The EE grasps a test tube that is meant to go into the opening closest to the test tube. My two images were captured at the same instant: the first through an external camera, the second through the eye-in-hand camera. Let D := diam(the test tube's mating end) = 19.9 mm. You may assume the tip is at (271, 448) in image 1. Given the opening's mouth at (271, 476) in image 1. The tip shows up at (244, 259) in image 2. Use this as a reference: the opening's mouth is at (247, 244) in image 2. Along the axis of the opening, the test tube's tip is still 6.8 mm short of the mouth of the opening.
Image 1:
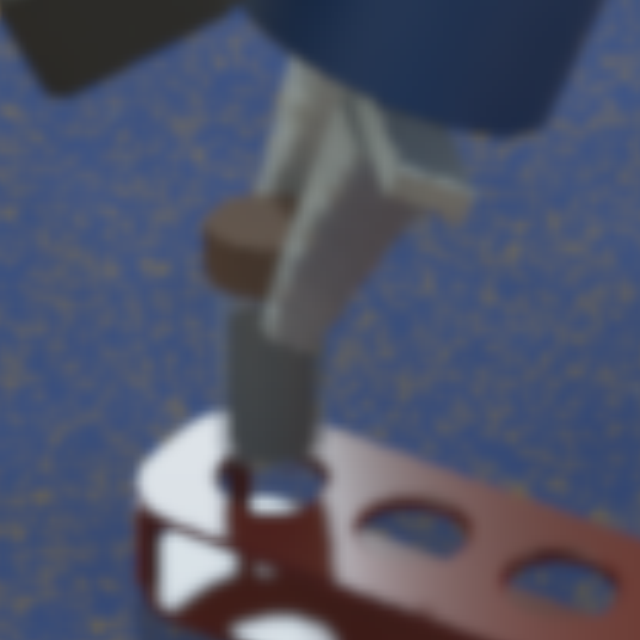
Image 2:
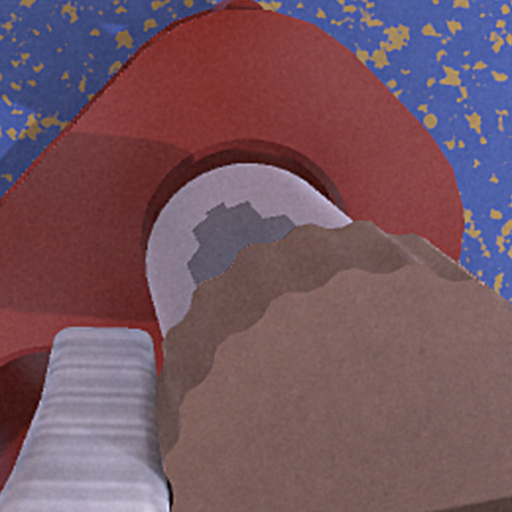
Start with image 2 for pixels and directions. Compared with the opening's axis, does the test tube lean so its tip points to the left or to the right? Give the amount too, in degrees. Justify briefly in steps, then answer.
Tip at (244, 259)
30 mm back along its center line: (313, 367)
If it were straight, that would be at (281, 364)
The difference has a component of 32.7 px to the right
At about 13.69 px/mm, that's 32.7 / 13.69 = 2.4 mm
Its rear end leans asin(2.4 / 30) = 5° that way, so its tip points to the left
=> Left, 5°
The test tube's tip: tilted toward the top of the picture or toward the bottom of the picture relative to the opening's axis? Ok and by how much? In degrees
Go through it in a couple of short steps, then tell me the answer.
Tip at (244, 259)
30 mm back along its center line: (313, 367)
If it were straight, that would be at (281, 364)
The difference has a component of 3.4 px toward the bottom of the picture
At about 13.04 px/mm, that's 3.4 / 13.04 = 0.3 mm
Its rear end leans asin(0.3 / 30) = 1° that way, so its tip points toward the top of the picture
=> Up, 1°
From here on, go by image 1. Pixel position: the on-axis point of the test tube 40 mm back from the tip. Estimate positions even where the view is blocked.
(272, 255)
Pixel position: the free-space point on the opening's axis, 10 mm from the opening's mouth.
(271, 431)
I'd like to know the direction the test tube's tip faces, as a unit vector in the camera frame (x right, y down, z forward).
[-0.01, 0.92, 0.40]
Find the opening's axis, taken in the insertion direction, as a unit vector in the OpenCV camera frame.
[-0.01, 0.88, 0.48]
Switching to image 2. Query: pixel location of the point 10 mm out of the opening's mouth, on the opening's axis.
(256, 268)
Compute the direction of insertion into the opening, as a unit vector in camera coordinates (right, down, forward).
[0.03, -0.44, 0.90]
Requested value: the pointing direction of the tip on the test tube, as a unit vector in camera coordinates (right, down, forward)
[-0.05, -0.45, 0.89]
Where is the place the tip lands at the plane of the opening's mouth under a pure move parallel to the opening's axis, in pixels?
(239, 243)
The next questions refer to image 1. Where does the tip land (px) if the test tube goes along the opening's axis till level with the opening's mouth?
(271, 478)
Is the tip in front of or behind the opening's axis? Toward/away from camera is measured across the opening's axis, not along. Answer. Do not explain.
In front
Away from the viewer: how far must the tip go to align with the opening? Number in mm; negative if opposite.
0.8
